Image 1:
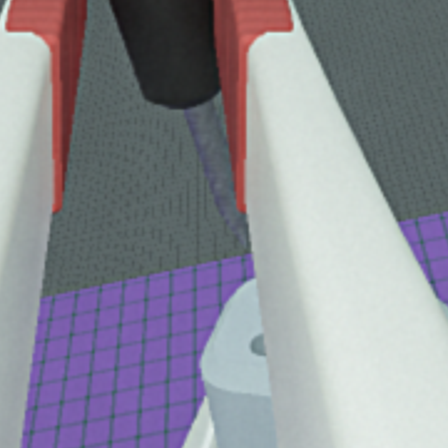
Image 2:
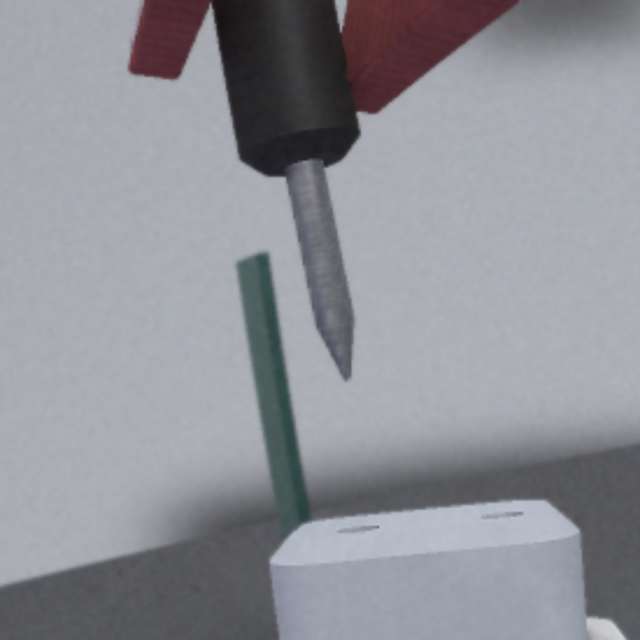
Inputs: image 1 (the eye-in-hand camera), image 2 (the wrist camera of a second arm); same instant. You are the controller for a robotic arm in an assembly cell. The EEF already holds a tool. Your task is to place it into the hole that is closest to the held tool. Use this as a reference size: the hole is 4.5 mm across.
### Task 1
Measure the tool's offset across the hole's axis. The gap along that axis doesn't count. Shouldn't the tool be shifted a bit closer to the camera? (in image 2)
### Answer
No

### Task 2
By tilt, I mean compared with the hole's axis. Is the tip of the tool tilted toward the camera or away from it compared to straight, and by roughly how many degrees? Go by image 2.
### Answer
Away from the camera, 3°

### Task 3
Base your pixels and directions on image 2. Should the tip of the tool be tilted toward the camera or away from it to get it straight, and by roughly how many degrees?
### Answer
Toward the camera, 3°

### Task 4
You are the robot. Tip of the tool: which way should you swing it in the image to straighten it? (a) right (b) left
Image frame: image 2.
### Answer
b

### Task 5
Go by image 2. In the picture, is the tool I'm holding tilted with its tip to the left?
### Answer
No
